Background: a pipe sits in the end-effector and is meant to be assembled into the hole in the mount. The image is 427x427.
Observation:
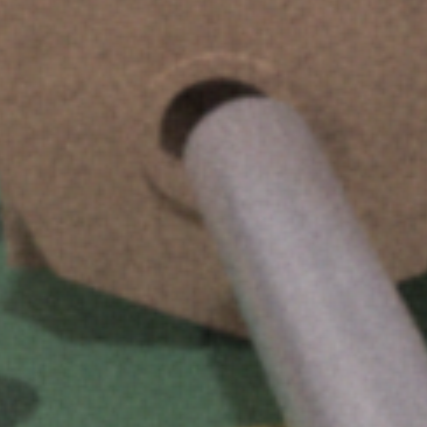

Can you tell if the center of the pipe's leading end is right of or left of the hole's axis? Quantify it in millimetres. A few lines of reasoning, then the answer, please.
Leading end at [249, 154], hole at [224, 137]
Gap along the axis ≈ 9.1 mm
Pushed straight in, it lands at [254, 127]
Its miss has a component of 27.6 px right
Scale that way ≈ 7.76 px/mm
Offset = 27.6 / 7.76 = 3.6 mm
=> Right, 3.6 mm
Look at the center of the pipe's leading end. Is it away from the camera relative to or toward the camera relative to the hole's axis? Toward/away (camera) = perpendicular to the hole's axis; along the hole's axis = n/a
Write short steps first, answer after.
Leading end at [249, 154], hole at [224, 137]
Gap along the axis ≈ 9.1 mm
Pushed straight in, it lands at [254, 127]
Its miss has a component of 15.8 px toward the camera
Scale that way ≈ 7.0 px/mm
Offset = 15.8 / 7.0 = 2.3 mm
=> Toward
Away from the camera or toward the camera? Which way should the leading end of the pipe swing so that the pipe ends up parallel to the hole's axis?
Away
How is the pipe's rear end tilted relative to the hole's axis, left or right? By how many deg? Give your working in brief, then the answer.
Leading end at [249, 154]
50 mm back along its center line: [365, 401]
If it were straight, that would be at [212, 351]
The difference has a component of 161.7 px right
At about 9.96 px/mm, that's 161.7 / 9.96 = 16.2 mm
Its rear end leans asin(16.2 / 50) = 19° that way, so its leading end points left
=> Right, 19 deg
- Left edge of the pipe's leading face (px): [184, 152]
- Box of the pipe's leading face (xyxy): [184, 97, 312, 209]
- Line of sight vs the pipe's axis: 34 deg
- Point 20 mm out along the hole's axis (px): [209, 200]
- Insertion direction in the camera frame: [-0.12, -0.40, 0.91]
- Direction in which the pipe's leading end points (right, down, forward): [-0.40, -0.52, 0.75]
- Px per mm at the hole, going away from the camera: 7.0
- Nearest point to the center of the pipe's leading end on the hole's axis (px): [217, 164]
